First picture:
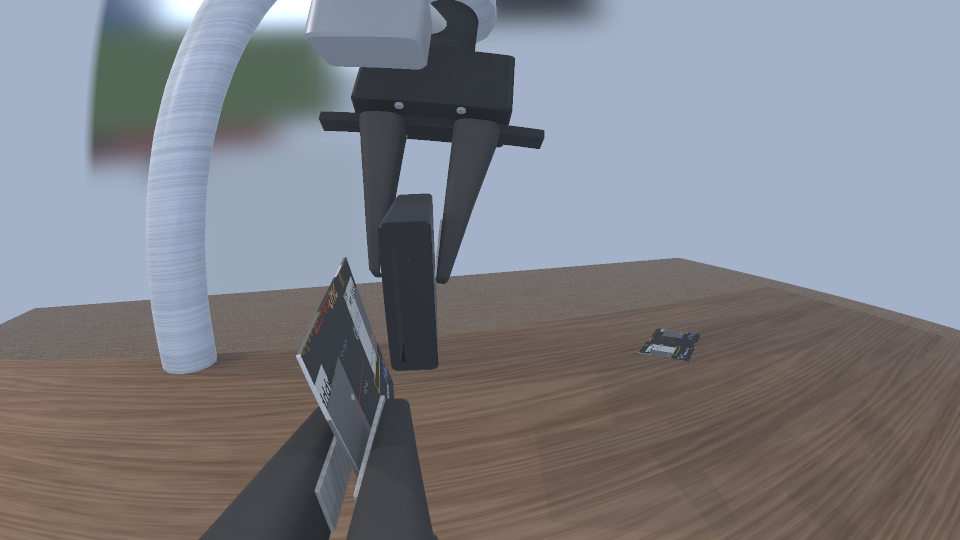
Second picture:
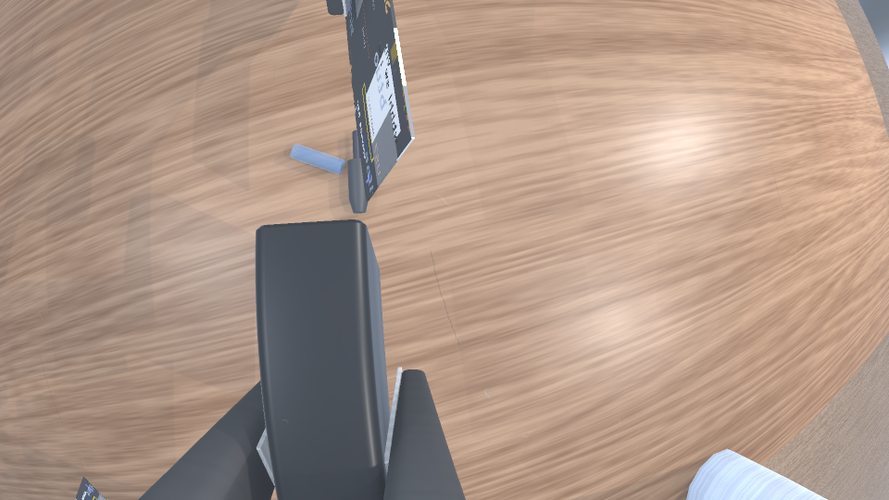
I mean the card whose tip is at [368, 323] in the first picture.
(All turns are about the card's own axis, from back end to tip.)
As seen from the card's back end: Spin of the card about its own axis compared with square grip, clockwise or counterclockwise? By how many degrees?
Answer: Counterclockwise, 16°
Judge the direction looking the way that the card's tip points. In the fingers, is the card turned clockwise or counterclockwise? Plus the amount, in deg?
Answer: Counterclockwise, 16°
